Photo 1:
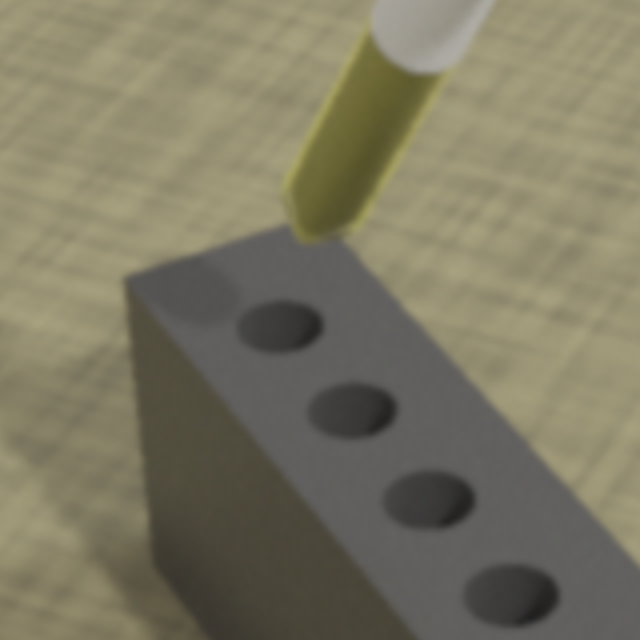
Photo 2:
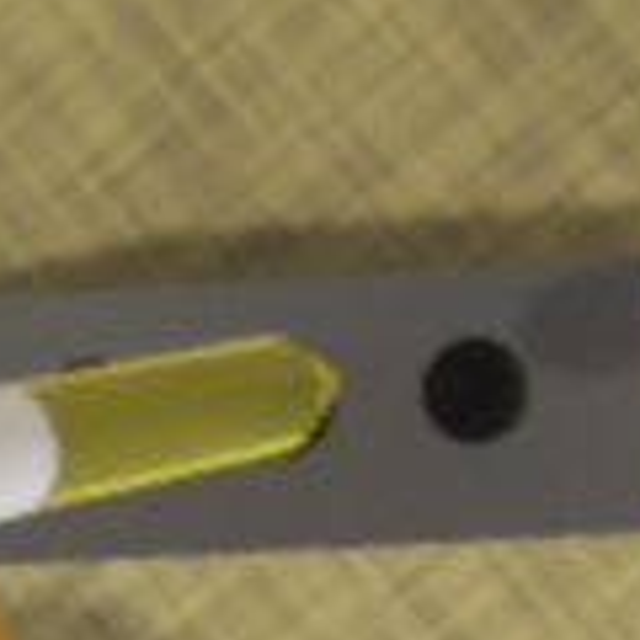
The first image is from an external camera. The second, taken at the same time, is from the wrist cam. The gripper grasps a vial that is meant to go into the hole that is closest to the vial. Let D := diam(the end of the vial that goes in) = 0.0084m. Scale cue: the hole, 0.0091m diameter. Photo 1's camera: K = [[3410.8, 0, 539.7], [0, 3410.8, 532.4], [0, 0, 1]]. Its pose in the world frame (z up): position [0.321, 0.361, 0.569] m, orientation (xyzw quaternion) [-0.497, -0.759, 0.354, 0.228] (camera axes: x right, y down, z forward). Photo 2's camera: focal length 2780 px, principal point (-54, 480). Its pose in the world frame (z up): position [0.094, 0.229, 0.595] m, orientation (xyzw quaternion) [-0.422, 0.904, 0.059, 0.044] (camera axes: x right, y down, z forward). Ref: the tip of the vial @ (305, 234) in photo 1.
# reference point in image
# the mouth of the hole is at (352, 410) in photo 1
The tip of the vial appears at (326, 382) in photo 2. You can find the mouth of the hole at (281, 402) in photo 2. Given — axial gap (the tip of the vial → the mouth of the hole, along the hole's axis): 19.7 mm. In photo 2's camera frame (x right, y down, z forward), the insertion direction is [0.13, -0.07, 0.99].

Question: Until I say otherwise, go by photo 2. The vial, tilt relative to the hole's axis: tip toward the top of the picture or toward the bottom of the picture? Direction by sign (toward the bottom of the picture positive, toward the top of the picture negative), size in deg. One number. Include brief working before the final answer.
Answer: Tip at (326, 382)
30 mm back along its center line: (93, 431)
If it were straight, that would be at (329, 398)
The difference has a component of 38.3 px toward the bottom of the picture
At about 14.98 px/mm, that's 38.3 / 14.98 = 2.6 mm
Its rear end leans asin(2.6 / 30) = 5° that way, so its tip points toward the top of the picture
Final answer: -5

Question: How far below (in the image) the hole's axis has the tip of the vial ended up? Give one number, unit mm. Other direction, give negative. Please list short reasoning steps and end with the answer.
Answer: Tip at (326, 382), hole at (281, 402)
Gap along the axis ≈ 19.7 mm
Pushed straight in, it lands at (325, 373)
Its miss has a component of 28.8 px toward the top of the picture
Scale that way ≈ 12.01 px/mm
Offset = 28.8 / 12.01 = 2.4 mm
Final answer: -2.4

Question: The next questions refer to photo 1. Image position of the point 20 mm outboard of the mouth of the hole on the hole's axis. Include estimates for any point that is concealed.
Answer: (343, 244)

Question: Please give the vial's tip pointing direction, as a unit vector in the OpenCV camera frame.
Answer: [-0.30, 0.36, 0.88]

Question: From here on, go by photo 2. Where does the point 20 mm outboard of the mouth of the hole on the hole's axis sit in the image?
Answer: (279, 413)

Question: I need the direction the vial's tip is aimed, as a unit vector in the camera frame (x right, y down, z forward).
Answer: [0.63, -0.14, 0.76]

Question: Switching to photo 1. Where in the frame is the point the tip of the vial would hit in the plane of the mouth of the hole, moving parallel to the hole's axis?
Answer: (315, 397)
